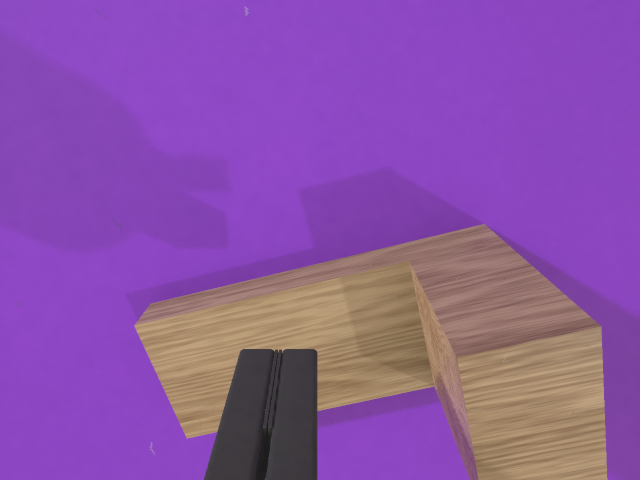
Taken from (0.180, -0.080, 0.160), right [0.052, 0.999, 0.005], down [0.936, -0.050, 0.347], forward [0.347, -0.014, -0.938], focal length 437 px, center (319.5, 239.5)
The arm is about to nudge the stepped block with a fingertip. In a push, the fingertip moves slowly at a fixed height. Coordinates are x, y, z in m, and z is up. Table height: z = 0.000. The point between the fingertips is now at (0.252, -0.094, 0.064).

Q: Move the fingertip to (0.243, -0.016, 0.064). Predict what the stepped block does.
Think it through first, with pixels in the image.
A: The push goes from (279, 372) to (579, 329).
In the image, it goes mostly right.
The center of mass is at (393, 346). Projected to the push's height, it's at (415, 426).
The push's line passes above the center of mass.
Pushing right, above the center of mass, turns it clockwise.
Answer: It slides, and turns clockwise by about 25° (seen from above).
